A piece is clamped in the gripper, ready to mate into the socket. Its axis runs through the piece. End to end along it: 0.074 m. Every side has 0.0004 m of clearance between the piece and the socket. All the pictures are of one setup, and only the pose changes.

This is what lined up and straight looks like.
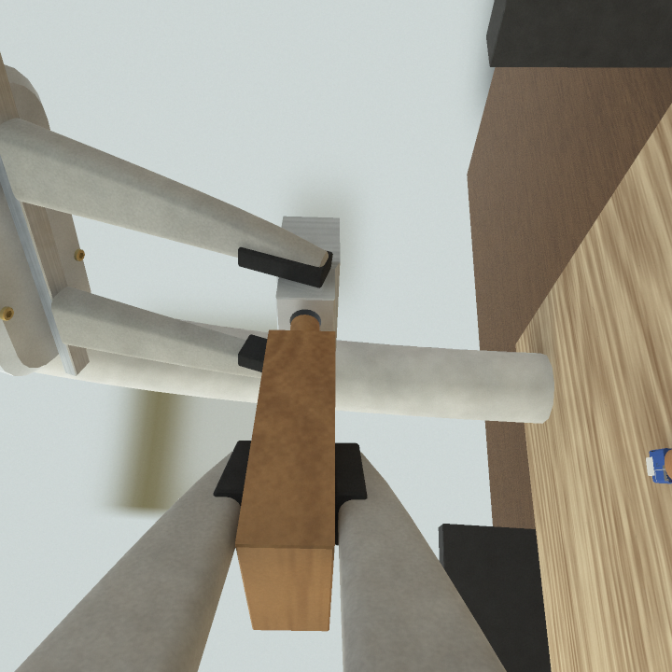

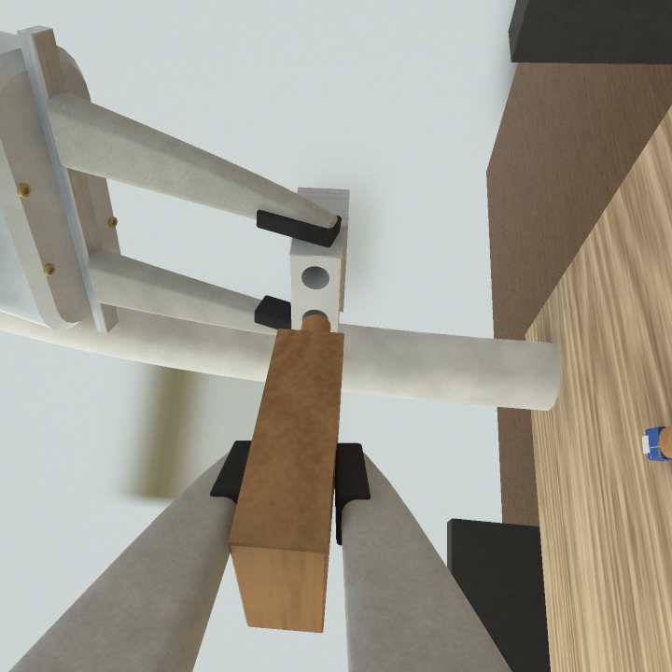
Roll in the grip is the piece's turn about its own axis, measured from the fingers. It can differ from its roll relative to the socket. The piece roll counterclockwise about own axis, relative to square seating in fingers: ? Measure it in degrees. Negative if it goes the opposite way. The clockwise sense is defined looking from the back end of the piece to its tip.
0.0
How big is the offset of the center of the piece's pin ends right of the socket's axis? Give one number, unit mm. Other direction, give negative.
2.0
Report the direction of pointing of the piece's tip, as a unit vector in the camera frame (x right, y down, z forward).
[0.07, -0.66, 0.75]

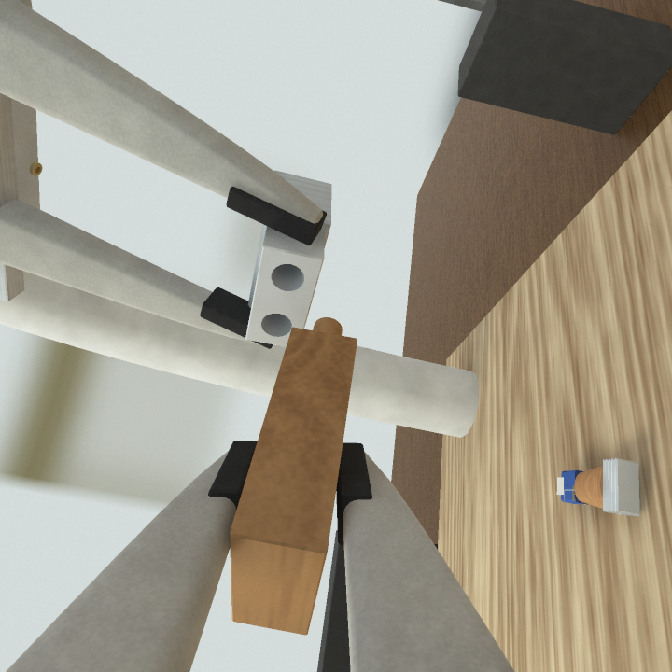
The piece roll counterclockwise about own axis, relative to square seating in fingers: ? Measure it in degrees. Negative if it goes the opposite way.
-5.2
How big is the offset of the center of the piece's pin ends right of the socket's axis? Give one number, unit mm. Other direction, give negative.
14.3
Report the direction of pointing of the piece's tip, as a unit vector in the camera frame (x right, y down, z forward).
[0.13, -0.64, 0.76]

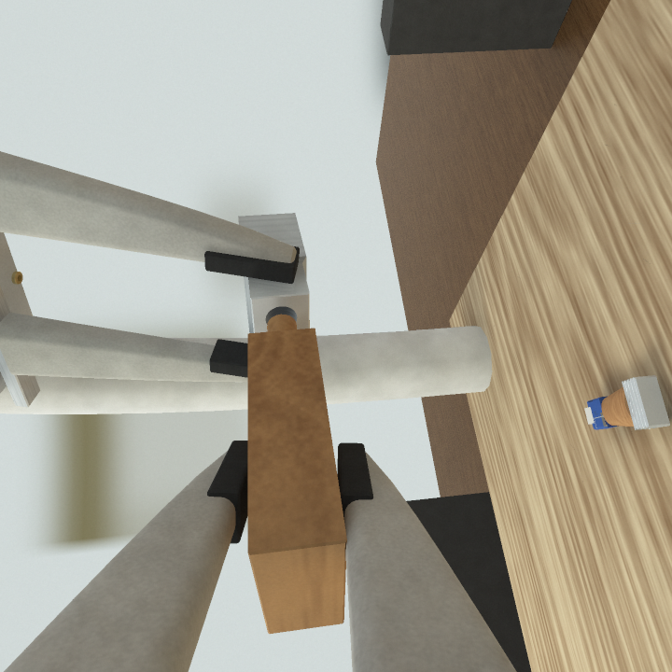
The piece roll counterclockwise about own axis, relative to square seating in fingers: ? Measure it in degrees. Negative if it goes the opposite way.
1.7
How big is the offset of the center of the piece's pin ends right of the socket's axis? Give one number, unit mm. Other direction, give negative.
0.1
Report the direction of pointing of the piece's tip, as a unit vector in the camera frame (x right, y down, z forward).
[-0.13, -0.66, 0.74]

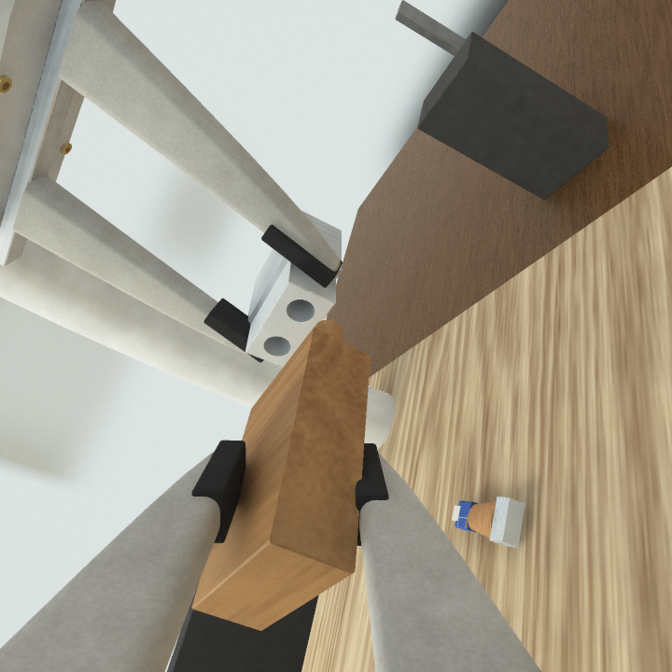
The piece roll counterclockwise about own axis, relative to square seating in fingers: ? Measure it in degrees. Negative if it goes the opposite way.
-28.7
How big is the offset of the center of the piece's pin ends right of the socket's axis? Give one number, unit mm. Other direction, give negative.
8.8
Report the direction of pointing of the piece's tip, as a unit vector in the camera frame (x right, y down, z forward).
[0.10, -0.65, 0.76]

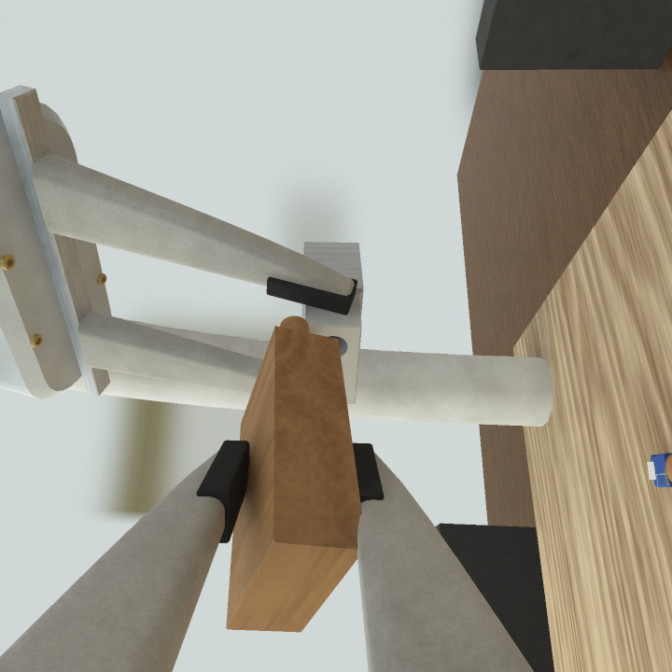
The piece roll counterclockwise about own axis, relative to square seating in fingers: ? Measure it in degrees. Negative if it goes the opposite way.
-17.6
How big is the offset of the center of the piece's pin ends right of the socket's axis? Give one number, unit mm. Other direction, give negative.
-14.9
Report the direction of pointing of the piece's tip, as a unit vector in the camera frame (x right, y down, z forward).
[-0.08, -0.65, 0.76]

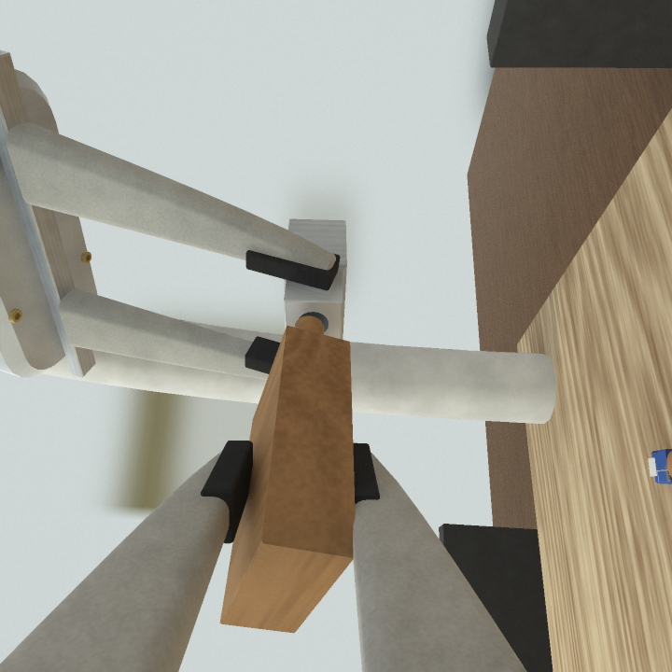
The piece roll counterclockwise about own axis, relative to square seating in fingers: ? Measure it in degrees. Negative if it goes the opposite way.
-17.0
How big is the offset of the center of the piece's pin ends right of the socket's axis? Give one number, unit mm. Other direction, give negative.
-3.8
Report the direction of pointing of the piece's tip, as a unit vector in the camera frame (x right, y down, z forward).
[0.00, -0.65, 0.76]

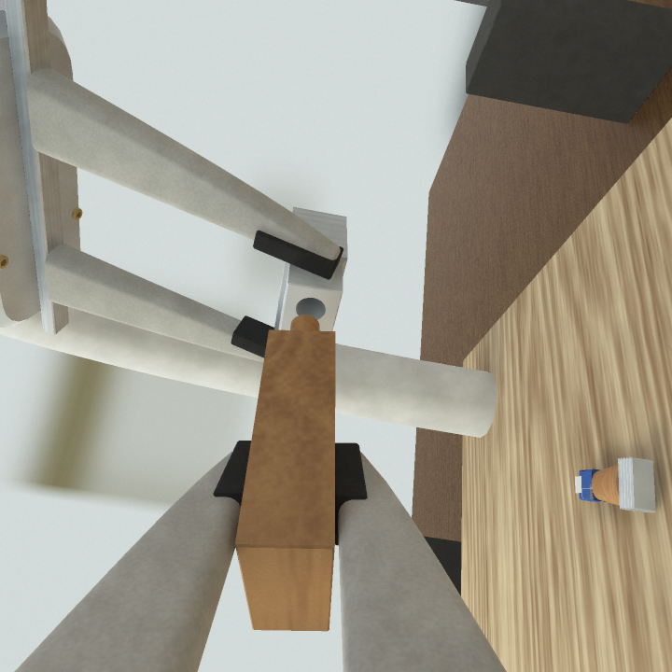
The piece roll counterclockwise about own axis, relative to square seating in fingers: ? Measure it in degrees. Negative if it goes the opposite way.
0.0
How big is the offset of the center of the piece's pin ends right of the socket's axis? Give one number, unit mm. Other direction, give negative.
0.2
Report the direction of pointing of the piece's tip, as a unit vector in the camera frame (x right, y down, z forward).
[0.00, -0.65, 0.76]
